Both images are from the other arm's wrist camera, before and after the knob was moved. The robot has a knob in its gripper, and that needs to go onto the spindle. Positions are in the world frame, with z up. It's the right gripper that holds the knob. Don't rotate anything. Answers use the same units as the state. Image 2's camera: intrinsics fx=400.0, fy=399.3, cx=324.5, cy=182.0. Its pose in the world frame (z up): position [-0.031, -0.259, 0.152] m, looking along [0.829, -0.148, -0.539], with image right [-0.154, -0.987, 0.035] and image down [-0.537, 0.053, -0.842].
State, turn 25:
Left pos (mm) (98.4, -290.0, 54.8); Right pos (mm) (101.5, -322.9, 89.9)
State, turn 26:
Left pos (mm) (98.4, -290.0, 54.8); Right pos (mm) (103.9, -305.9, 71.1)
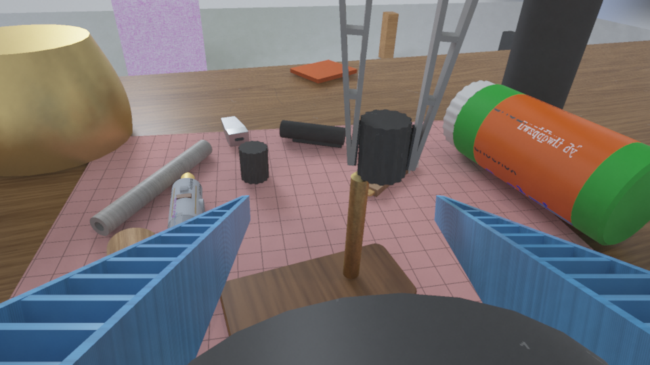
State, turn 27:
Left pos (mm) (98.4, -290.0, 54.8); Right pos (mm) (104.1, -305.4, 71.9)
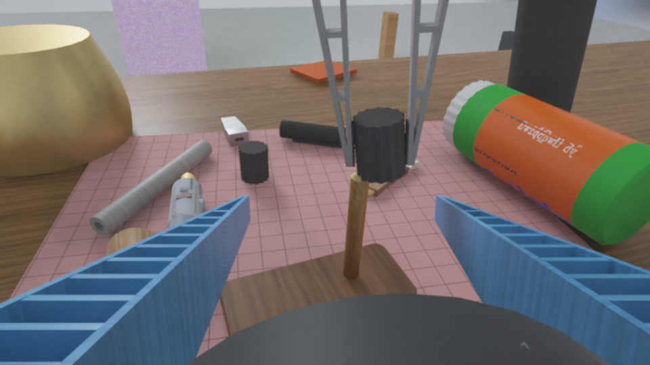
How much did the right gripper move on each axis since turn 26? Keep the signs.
(0.2, 0.5, 0.8)
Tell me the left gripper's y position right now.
-290.0
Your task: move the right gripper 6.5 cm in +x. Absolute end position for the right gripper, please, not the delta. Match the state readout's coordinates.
(169.1, -305.4, 71.9)
